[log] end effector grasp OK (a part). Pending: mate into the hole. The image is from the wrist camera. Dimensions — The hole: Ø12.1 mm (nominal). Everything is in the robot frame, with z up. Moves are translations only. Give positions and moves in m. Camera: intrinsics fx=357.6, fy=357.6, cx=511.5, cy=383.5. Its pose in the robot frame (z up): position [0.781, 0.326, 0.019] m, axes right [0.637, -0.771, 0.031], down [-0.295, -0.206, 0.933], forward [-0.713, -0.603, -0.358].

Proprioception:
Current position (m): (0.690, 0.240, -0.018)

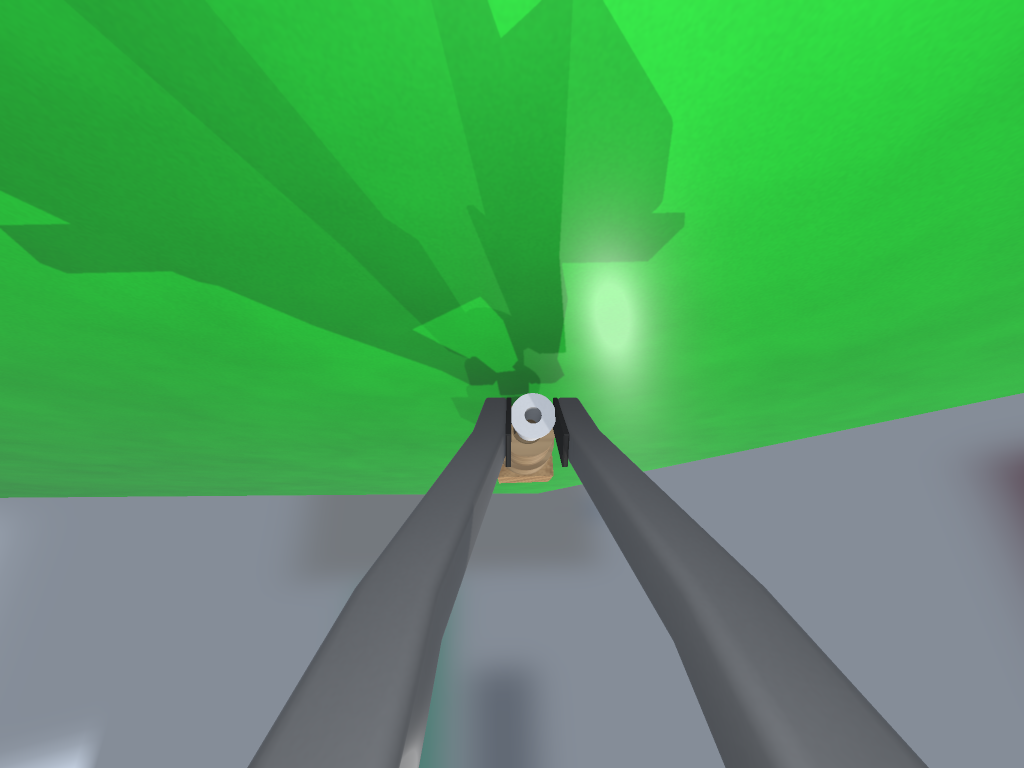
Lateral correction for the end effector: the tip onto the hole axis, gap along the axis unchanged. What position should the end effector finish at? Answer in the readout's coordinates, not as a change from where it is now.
(0.690, 0.241, -0.019)
